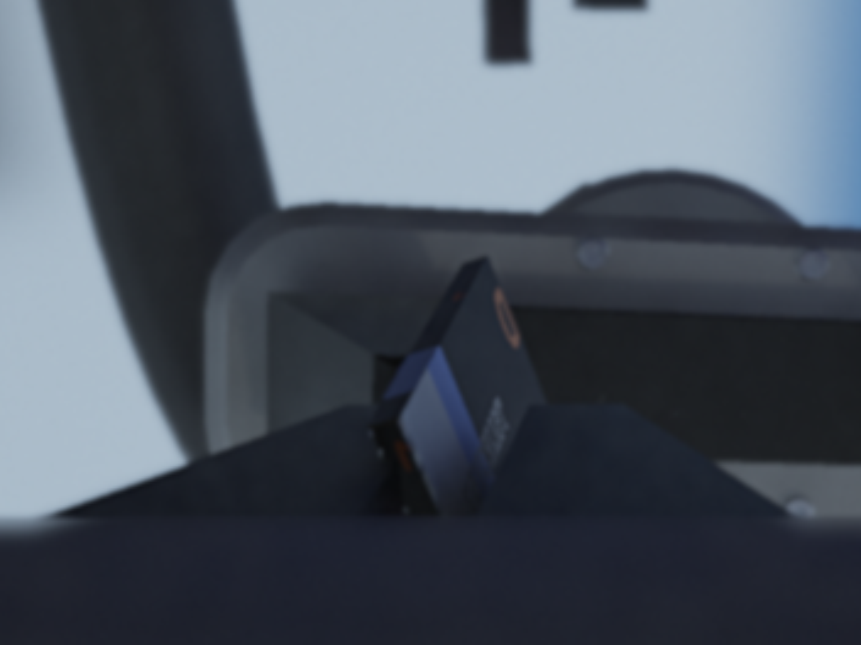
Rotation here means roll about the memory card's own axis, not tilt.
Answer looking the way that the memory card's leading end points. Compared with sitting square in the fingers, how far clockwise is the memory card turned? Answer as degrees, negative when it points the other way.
-18

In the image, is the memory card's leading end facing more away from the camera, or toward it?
Away
